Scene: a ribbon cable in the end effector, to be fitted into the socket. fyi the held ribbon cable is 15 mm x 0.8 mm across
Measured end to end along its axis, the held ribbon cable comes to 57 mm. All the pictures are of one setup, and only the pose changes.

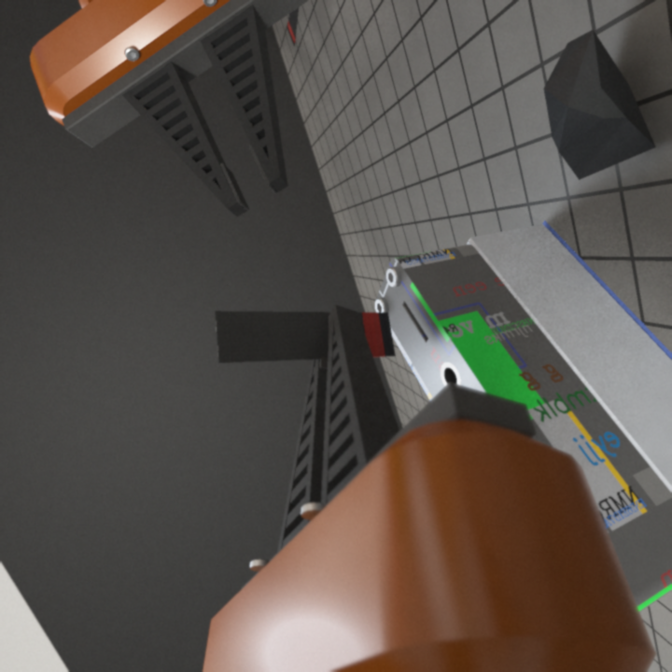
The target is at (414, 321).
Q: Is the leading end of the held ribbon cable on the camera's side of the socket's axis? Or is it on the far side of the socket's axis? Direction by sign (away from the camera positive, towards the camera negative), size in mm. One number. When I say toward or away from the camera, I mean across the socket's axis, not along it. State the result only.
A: 4

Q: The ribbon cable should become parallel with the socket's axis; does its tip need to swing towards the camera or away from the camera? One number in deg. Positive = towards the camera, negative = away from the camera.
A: 5

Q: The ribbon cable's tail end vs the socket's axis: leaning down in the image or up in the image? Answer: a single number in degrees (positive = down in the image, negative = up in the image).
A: -12

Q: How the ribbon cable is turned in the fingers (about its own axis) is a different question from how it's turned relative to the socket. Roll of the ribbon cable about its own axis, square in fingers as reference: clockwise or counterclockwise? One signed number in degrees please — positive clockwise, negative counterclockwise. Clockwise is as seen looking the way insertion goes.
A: 23

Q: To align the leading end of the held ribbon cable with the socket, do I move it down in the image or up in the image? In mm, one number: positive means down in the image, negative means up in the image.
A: -2

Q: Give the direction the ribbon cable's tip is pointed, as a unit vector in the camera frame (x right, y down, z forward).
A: [0.90, -0.01, 0.44]

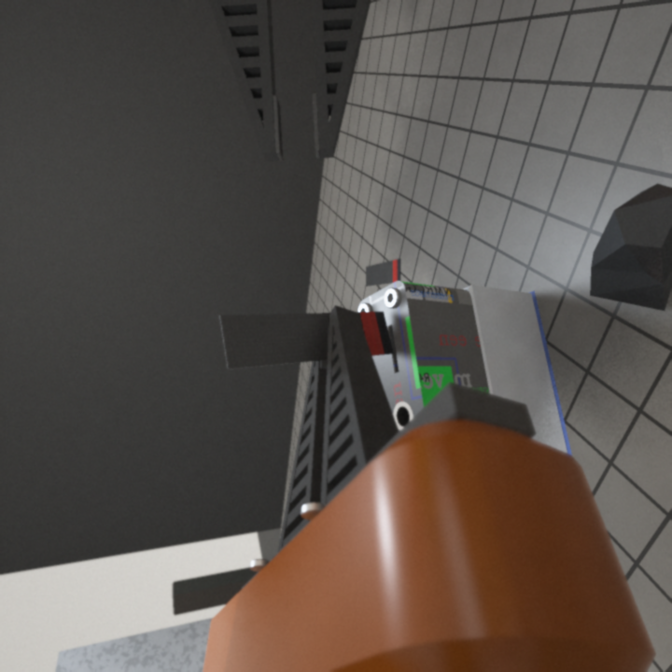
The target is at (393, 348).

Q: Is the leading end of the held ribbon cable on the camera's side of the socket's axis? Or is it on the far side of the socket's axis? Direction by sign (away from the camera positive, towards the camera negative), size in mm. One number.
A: 2

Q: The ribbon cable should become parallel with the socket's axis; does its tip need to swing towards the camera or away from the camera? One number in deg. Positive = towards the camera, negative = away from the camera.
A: 1

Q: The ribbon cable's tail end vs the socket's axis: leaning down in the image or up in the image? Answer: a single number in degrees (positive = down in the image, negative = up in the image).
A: 5

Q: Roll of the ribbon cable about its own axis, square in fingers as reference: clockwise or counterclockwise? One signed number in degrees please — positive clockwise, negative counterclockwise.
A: 22

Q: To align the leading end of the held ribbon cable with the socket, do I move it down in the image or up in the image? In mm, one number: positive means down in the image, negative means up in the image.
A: 5

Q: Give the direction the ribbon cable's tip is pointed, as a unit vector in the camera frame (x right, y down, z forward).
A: [0.83, -0.05, 0.55]

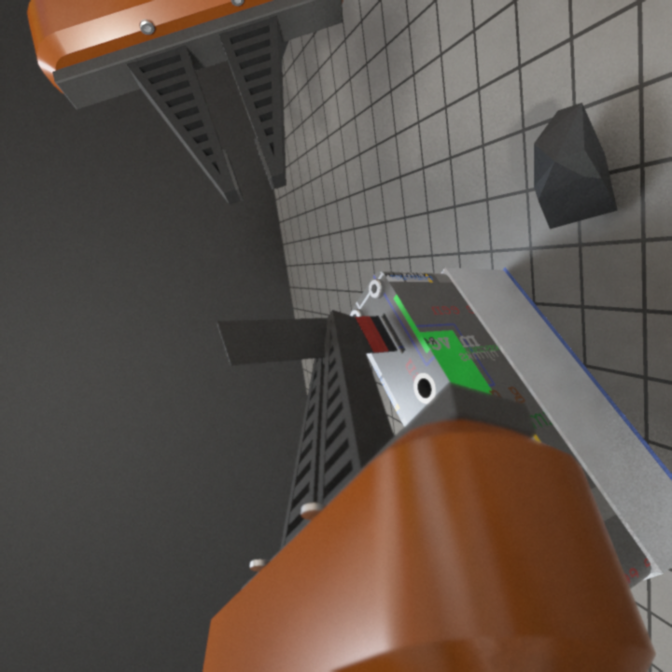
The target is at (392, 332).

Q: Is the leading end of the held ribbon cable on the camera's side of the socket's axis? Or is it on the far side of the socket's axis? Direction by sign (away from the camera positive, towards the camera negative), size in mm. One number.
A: 0

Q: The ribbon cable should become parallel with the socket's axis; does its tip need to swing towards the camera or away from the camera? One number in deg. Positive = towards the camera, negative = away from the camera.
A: 0

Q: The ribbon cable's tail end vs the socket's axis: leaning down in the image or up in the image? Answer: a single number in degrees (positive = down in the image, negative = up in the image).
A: 0

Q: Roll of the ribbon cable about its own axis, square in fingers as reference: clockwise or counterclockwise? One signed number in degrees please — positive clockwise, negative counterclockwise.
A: 0

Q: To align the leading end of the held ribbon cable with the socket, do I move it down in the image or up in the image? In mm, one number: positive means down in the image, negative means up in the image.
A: 0

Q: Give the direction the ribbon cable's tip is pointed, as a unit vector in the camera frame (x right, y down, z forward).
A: [0.83, -0.05, 0.55]

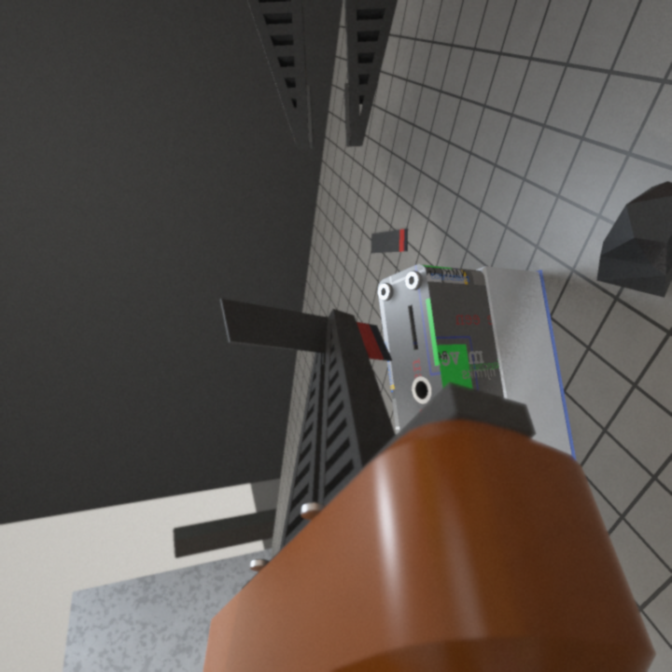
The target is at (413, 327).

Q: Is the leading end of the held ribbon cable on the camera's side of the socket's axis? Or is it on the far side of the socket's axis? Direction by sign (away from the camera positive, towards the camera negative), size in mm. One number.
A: -2

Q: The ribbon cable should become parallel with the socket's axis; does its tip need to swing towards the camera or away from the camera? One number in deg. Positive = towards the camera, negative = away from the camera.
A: 2

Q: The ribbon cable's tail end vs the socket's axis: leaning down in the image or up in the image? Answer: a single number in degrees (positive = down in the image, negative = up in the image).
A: -7

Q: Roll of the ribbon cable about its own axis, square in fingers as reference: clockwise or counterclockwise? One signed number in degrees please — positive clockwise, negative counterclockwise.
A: 0

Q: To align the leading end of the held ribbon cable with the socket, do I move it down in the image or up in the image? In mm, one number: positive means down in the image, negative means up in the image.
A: -5

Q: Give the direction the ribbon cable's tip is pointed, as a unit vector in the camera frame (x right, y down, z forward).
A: [0.80, 0.12, 0.59]

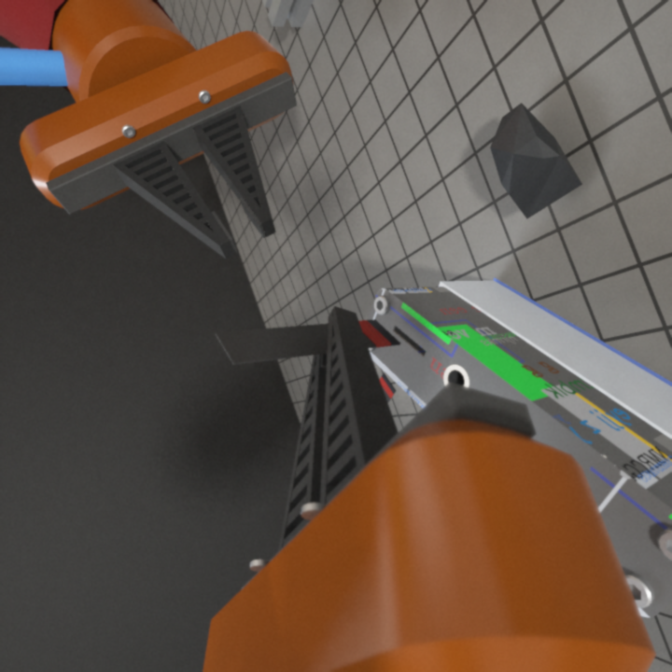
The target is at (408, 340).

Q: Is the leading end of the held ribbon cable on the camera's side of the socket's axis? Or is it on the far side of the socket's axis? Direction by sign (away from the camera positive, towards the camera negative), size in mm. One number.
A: 4

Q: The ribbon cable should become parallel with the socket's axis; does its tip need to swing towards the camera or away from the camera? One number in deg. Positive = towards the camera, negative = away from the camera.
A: -3

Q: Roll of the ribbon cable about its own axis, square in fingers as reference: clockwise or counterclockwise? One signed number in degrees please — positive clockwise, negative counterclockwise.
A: -18

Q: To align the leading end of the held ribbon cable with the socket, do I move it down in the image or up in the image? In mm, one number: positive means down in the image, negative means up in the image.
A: 4

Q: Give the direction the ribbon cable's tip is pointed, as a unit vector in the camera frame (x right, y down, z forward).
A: [0.83, -0.08, 0.55]

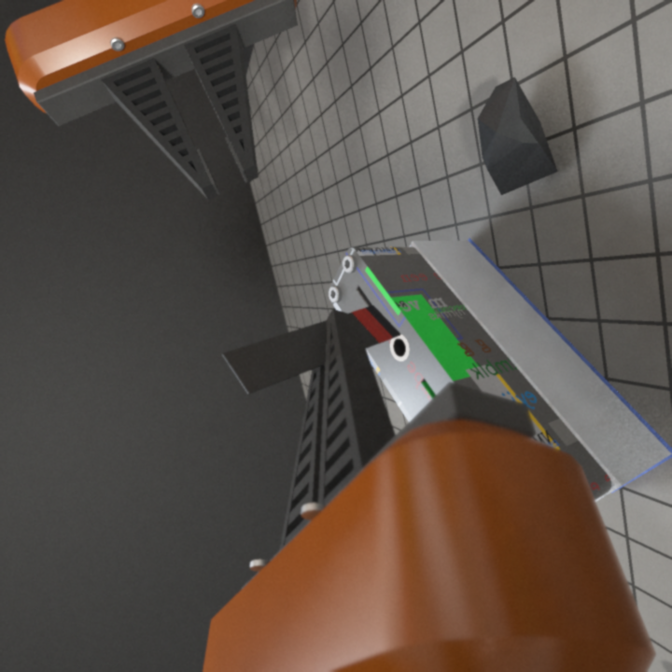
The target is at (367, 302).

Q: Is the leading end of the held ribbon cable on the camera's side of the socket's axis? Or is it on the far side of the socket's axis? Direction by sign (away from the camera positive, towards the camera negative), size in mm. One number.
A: -15

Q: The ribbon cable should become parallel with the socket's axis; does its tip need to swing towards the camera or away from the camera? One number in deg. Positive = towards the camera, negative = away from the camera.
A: 2

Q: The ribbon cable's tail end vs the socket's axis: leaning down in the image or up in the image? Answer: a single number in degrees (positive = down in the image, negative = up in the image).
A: 9

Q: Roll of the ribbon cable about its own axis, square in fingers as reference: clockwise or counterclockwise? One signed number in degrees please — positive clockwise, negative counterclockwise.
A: -7

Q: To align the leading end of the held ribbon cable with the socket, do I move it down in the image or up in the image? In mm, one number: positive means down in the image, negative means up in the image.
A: -7

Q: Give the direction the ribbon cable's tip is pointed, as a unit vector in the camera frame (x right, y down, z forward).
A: [0.78, -0.27, 0.57]

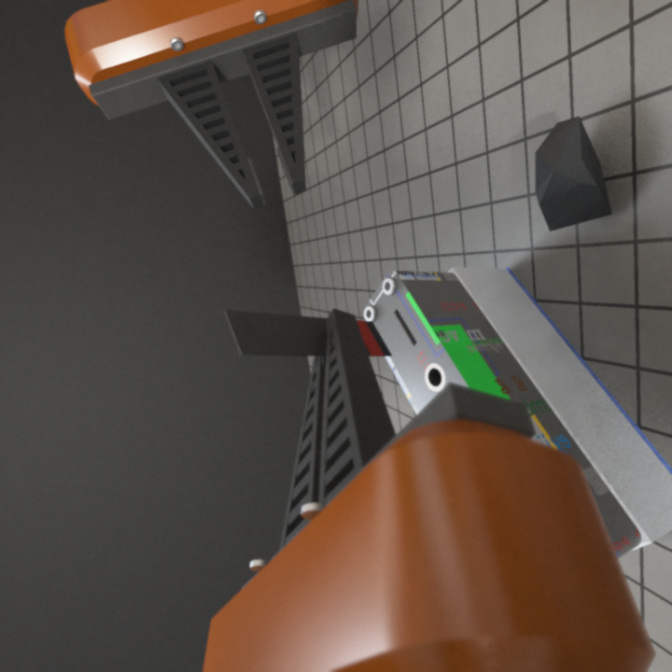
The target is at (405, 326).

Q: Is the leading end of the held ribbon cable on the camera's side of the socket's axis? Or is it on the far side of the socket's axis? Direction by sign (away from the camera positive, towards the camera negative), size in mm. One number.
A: -4

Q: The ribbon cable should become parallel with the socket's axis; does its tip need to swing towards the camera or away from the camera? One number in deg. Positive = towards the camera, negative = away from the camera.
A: 9

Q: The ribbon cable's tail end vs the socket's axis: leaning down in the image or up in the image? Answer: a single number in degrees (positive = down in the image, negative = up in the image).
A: -4

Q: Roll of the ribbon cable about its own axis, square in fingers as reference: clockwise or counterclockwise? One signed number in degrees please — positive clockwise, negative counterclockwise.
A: 0

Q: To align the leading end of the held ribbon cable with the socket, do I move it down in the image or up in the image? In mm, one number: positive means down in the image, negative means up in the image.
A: -4

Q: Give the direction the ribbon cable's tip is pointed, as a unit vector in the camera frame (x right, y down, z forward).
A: [0.74, 0.03, 0.67]

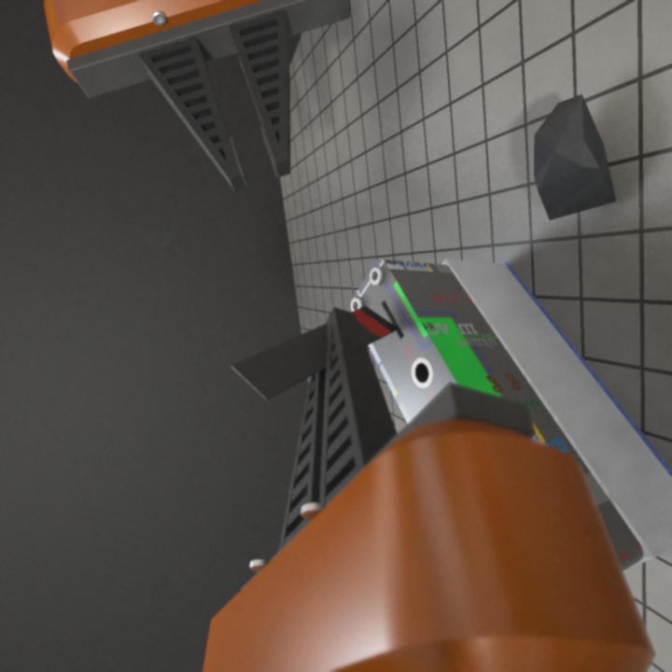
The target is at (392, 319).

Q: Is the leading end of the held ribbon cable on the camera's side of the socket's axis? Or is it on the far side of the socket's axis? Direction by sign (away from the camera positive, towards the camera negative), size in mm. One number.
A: 2

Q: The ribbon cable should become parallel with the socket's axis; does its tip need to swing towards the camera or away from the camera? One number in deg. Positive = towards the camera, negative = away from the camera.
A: 12

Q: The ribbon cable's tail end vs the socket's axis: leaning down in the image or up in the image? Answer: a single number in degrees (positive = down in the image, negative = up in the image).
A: 17

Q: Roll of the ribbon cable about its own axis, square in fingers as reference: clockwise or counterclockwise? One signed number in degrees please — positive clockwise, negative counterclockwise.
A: -15

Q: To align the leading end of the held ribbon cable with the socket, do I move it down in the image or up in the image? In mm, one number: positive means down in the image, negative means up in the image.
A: 1

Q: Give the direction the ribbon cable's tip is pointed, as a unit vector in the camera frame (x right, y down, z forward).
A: [0.67, -0.33, 0.66]
